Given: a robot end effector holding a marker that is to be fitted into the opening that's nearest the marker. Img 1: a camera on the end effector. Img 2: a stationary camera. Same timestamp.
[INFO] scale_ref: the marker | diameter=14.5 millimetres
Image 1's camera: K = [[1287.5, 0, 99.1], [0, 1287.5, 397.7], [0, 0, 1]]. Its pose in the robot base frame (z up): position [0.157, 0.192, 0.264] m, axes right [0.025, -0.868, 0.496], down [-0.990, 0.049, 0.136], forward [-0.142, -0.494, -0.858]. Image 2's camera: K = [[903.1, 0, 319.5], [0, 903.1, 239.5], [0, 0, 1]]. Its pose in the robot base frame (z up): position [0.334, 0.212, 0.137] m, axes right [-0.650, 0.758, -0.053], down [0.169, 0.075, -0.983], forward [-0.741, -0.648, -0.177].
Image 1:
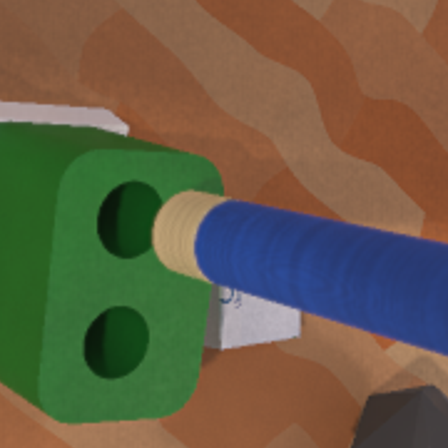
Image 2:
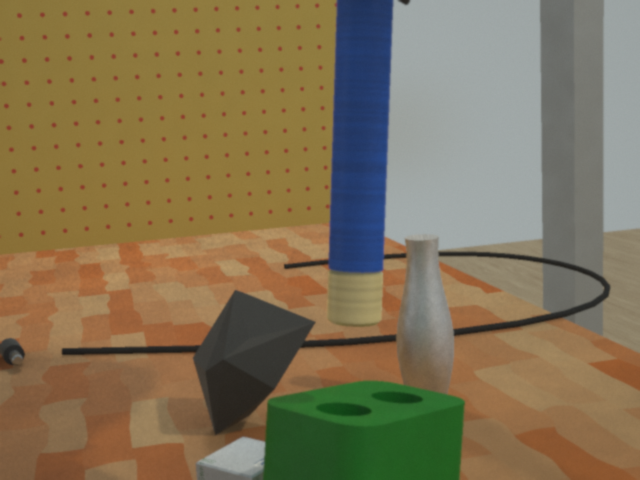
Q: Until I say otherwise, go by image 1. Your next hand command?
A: Tilt the marker's tail end 3 deg toward the bottom of the picture, pivoting on its leading end. Shift the marker 1.5 mm toward the bottom of the picture and 4.2 mm away from the viewer. Then slide it straight in.

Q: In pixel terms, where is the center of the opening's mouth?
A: (131, 220)

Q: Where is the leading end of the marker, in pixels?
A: (185, 231)

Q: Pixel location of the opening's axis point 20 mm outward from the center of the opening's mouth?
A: (186, 241)

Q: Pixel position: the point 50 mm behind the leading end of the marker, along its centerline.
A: (371, 279)

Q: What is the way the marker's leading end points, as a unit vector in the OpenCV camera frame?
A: [-0.48, -0.25, 0.84]

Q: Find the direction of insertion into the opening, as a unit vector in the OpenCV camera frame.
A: [-0.48, -0.30, 0.82]

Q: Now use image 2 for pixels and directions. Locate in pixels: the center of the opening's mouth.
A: (343, 409)

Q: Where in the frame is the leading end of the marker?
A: (353, 322)

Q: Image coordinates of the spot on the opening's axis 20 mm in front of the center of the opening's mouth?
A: (348, 336)

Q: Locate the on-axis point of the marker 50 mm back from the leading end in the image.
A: (360, 132)

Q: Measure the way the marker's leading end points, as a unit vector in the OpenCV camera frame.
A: [-0.03, 0.99, 0.10]

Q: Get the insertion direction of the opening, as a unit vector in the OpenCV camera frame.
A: [-0.06, 1.00, 0.05]

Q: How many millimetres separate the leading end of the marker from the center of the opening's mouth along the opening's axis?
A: 24.4 mm

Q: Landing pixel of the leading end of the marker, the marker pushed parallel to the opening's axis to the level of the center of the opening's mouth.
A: (348, 413)

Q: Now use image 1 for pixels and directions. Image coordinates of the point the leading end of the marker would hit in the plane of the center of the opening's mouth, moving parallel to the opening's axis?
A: (116, 206)
